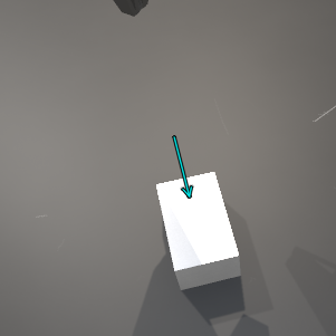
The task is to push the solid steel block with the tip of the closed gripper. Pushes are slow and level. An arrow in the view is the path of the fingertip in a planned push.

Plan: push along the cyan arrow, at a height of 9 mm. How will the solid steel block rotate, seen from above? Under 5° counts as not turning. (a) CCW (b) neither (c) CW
b
